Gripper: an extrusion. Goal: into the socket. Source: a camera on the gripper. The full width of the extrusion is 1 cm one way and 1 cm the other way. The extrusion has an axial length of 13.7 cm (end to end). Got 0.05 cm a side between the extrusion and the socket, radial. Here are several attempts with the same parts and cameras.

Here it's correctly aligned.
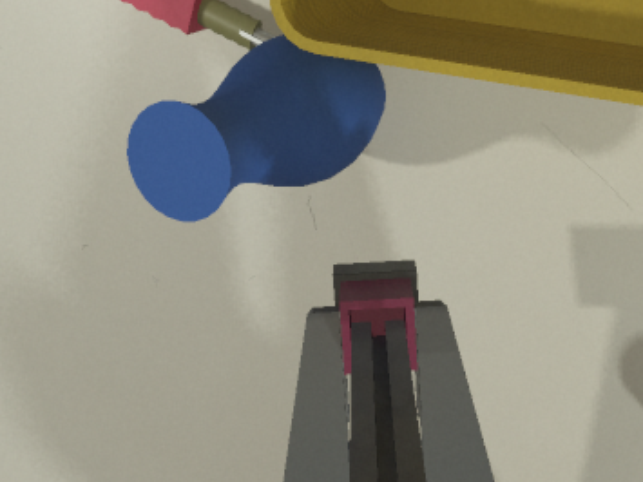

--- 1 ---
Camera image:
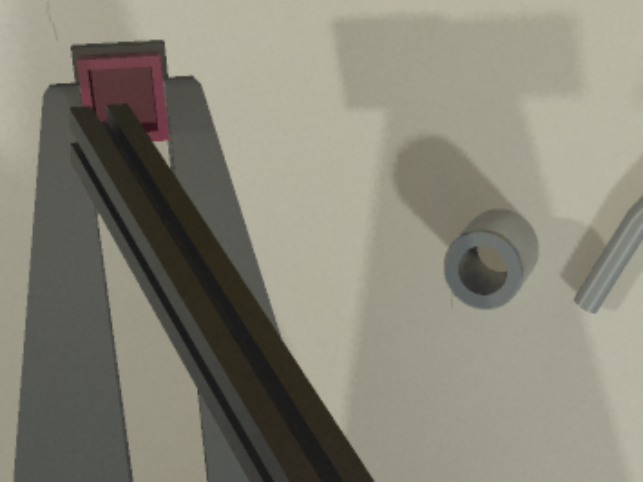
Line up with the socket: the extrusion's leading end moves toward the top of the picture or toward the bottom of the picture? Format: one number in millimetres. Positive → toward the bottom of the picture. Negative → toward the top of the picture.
-4.2

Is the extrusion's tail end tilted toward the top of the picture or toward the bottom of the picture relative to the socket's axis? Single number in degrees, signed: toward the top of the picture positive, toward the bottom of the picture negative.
-20

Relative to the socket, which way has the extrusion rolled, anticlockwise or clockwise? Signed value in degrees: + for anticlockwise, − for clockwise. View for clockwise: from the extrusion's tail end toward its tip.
-3
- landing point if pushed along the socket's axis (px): (100, 126)

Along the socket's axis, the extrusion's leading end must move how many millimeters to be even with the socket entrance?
Unclear from nearly end-on: about 0 to 22 mm. A side view would help.

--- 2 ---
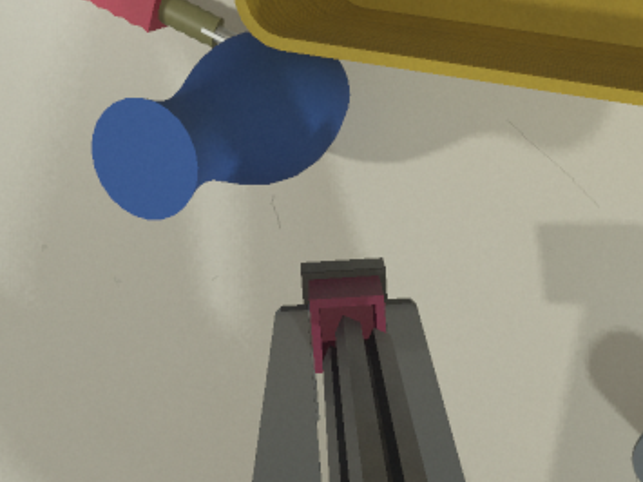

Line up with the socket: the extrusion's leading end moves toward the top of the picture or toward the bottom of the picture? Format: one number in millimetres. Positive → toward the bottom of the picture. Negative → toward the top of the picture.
-1.2

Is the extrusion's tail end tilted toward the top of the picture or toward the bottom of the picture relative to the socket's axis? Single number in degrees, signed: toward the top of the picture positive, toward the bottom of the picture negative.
0

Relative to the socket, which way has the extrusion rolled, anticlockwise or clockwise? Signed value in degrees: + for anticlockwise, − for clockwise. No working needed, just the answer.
-27
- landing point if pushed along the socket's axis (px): (355, 340)

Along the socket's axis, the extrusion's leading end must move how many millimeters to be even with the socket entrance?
Unclear from nearly end-on: about 0 to 15 mm. A side view would help.

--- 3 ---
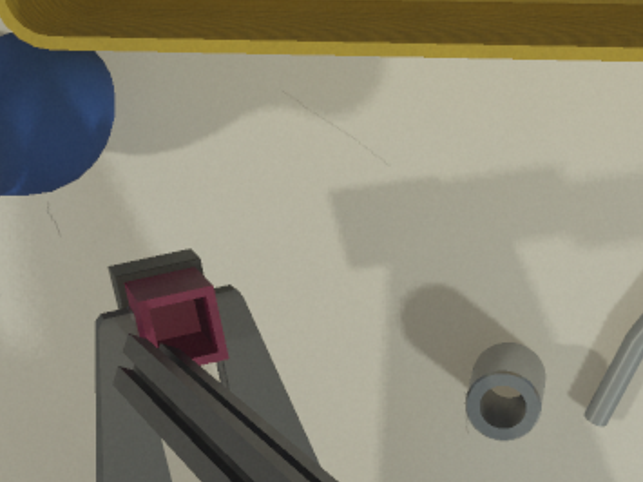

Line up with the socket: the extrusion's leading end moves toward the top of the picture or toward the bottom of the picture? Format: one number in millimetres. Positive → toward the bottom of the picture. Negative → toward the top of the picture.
-4.8

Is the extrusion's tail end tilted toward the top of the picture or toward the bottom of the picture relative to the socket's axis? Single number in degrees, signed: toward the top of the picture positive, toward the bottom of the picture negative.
0

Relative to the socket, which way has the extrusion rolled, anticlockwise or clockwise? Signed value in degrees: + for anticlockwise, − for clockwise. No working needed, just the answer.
-31
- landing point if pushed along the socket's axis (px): (141, 359)

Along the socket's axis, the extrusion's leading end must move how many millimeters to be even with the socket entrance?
Unclear from nearly end-on: about 0 to 14 mm. A side view would help.

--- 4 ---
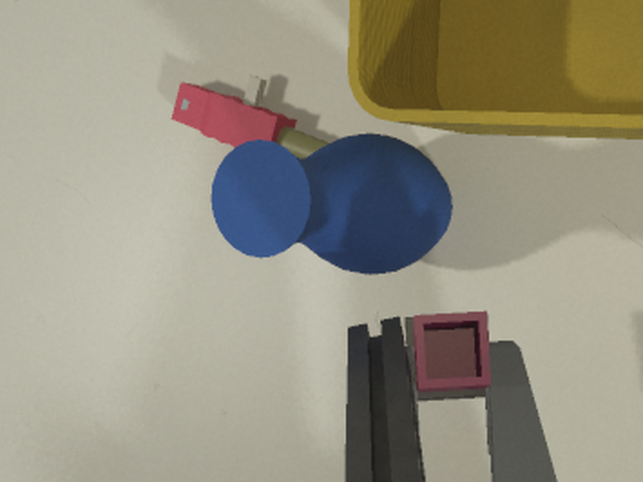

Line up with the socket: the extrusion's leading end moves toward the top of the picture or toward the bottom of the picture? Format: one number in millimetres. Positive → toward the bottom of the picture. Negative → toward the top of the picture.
-0.1

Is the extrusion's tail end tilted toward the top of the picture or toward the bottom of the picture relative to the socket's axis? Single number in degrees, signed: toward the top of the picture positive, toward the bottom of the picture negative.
-17

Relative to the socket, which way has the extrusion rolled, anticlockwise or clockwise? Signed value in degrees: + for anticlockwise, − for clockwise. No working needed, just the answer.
9
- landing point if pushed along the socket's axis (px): (379, 350)

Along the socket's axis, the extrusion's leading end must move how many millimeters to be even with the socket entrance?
Unclear from nearly end-on: about 0 to 19 mm. A side view would help.

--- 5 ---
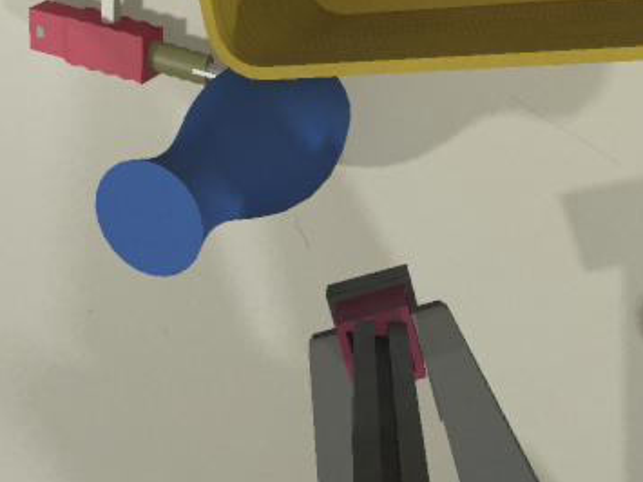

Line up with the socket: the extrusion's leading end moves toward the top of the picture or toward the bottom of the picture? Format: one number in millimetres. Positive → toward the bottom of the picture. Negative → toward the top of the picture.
1.3

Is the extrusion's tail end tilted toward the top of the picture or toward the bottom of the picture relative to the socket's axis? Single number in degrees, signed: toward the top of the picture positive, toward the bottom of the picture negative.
1

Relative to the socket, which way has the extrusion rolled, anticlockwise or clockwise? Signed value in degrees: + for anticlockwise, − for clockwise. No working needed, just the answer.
-18
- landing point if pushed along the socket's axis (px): (379, 344)

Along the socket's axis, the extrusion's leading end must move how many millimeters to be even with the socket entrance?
Unclear from nearly end-on: about 0 to 9 mm. A side view would help.

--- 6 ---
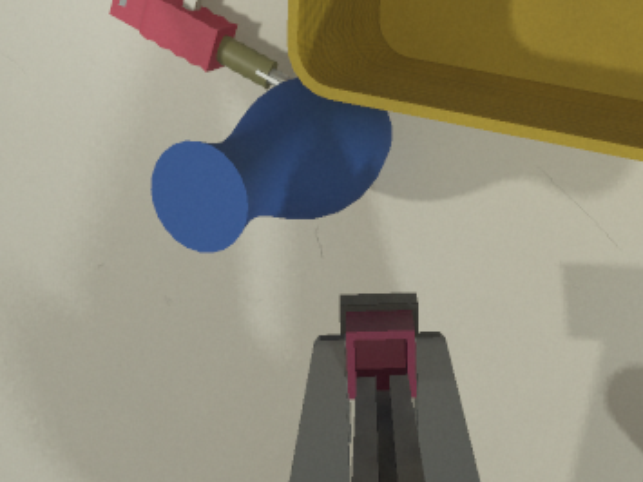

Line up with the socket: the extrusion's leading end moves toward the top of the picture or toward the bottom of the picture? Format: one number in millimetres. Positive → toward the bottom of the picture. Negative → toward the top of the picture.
-0.3

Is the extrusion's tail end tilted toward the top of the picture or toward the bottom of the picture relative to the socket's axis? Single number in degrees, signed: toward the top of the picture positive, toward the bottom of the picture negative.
5

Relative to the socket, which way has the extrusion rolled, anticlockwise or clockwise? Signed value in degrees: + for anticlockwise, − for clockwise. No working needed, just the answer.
2
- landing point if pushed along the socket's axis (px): (381, 366)

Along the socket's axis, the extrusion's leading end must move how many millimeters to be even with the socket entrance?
Unclear from nearly end-on: about 3 to 37 mm. A side view would help.

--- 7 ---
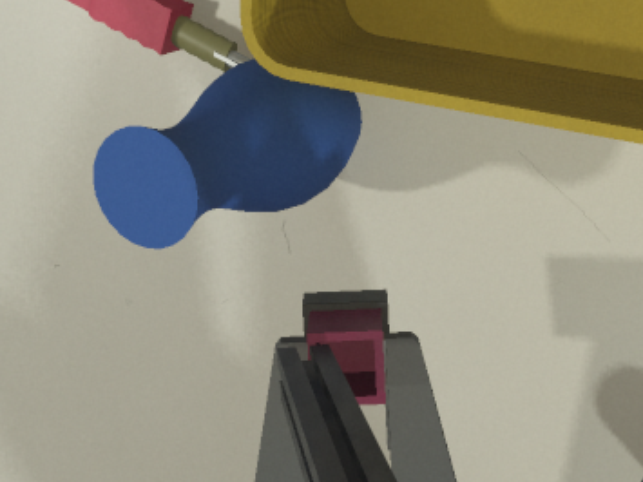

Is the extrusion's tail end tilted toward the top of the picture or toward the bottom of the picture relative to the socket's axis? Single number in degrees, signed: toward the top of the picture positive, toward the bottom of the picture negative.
2

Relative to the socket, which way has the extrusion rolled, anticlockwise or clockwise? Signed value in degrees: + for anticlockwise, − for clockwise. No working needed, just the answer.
1
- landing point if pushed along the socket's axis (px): (305, 369)

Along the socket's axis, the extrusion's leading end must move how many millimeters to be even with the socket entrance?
Unclear from nearly end-on: about 0 to 10 mm. A side view would help.
